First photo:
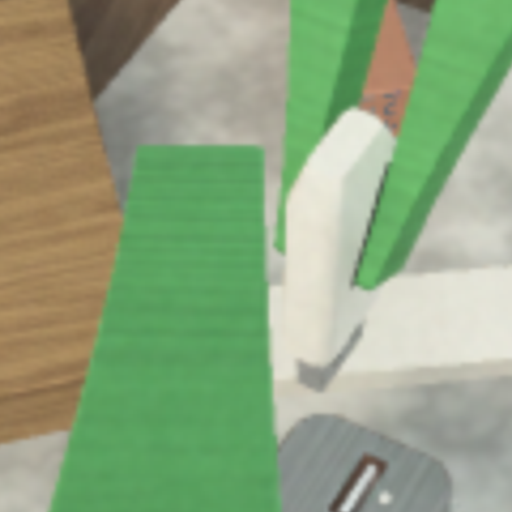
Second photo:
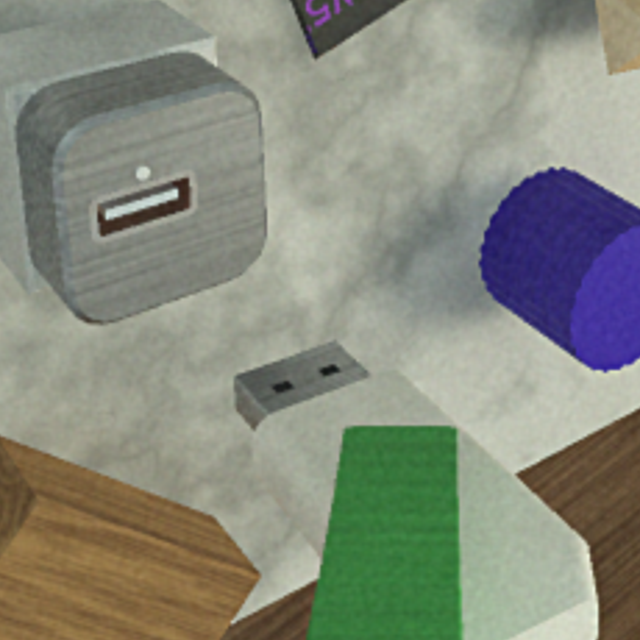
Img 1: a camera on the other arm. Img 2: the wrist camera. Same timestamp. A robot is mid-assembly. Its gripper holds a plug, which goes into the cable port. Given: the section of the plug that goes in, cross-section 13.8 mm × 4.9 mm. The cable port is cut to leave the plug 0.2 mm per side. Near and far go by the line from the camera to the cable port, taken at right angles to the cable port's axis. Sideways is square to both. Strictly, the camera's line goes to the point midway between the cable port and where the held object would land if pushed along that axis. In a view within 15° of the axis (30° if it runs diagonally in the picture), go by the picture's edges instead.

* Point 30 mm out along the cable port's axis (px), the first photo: (353, 406)
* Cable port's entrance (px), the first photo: (358, 487)
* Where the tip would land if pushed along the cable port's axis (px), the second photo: (143, 233)
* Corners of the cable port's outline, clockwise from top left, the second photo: (96, 204), (188, 176), (191, 208), (99, 237)
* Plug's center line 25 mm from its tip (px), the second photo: (388, 485)
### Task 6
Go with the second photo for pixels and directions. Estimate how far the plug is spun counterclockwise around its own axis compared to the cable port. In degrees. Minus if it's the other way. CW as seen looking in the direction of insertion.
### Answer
0
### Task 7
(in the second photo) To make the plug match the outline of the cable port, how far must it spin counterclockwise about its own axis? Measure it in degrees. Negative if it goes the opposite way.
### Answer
0
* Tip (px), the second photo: (286, 374)
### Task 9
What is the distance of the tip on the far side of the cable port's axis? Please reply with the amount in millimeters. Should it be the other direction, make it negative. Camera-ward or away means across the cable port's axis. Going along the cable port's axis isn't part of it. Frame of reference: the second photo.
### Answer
3.1
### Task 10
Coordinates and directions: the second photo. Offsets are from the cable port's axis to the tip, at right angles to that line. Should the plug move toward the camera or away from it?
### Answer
toward
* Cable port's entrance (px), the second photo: (144, 206)
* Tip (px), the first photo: (329, 358)
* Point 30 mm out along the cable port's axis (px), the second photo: (245, 300)
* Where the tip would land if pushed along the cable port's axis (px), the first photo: (339, 475)
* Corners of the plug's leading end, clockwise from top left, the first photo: (337, 323), (363, 335), (321, 395), (295, 382)
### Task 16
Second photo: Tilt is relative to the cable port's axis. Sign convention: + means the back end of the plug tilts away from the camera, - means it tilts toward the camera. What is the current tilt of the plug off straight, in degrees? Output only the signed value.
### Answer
-5
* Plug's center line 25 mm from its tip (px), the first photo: (336, 265)
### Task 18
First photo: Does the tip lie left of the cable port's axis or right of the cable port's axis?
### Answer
Left
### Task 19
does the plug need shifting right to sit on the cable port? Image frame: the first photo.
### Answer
yes
